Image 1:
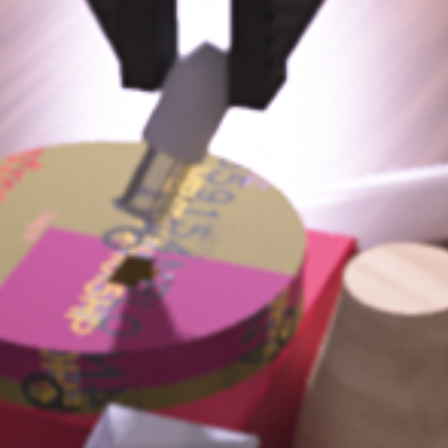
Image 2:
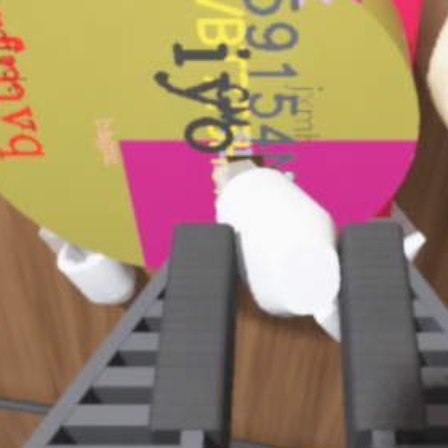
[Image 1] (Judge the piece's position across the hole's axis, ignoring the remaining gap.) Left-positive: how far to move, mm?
1 mm

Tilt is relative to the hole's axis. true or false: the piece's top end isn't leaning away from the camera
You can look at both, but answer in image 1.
false

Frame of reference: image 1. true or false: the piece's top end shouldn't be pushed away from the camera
true

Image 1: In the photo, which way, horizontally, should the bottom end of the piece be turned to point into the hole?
Right

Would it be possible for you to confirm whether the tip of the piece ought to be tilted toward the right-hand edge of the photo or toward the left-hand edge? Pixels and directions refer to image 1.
It ought to be tilted toward the right-hand edge.

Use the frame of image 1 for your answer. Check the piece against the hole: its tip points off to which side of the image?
Left

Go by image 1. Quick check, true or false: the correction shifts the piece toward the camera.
True

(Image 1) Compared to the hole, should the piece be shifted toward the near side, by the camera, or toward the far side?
Toward the near side, 7 mm.

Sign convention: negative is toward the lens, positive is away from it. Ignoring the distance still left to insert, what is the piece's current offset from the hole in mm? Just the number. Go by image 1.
7
